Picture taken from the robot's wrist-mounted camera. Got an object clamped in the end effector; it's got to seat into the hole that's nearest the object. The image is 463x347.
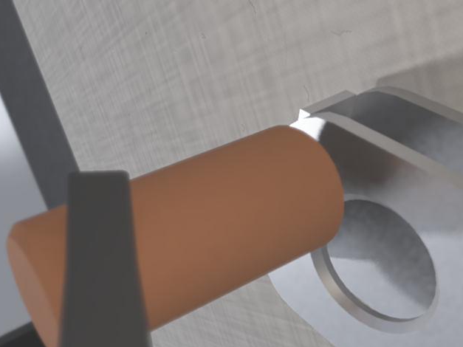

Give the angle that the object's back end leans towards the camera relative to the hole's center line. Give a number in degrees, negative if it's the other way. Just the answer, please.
2
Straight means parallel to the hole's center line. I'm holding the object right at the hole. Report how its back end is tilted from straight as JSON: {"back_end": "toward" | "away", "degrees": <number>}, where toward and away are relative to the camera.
{"back_end": "toward", "degrees": 2}
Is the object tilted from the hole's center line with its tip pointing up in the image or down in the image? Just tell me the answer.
down
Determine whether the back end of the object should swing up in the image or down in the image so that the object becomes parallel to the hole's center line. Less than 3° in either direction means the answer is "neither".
neither
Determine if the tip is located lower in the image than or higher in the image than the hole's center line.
higher
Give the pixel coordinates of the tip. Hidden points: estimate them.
[297, 186]
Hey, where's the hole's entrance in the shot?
[366, 265]
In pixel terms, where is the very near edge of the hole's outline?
[416, 246]
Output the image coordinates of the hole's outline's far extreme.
[326, 280]
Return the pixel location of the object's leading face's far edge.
[269, 206]
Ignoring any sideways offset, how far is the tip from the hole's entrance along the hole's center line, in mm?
7.0 mm
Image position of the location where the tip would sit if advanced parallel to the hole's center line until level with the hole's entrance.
[321, 174]
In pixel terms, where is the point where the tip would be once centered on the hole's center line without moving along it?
[343, 278]
